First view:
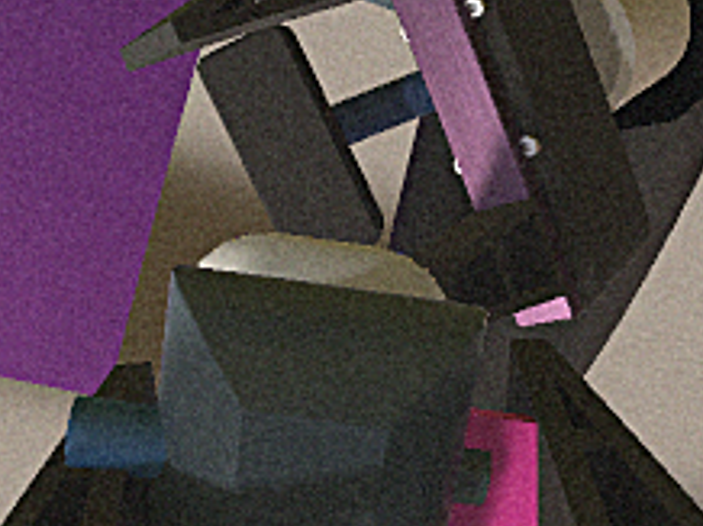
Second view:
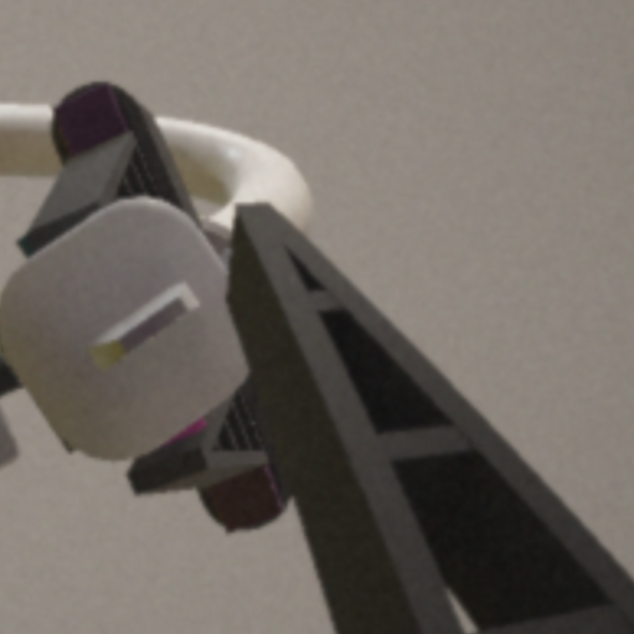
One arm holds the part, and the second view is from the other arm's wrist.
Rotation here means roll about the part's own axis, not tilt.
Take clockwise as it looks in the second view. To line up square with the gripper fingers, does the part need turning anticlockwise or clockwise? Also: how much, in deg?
11.5 degrees clockwise
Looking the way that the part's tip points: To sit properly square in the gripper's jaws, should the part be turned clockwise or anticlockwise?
Anticlockwise
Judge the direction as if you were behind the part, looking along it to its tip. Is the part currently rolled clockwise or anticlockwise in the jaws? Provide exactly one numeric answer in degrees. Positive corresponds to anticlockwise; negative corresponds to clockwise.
-11.5
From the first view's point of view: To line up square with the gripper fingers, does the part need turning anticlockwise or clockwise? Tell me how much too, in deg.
11.5 degrees anticlockwise
